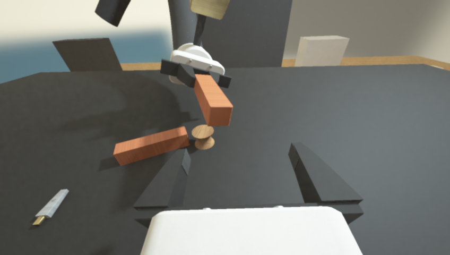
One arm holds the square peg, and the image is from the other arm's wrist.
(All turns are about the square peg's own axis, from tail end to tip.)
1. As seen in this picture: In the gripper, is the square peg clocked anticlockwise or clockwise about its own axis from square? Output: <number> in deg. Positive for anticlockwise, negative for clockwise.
9
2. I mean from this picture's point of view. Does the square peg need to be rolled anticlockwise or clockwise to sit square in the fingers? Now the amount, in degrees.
Clockwise, 9 degrees
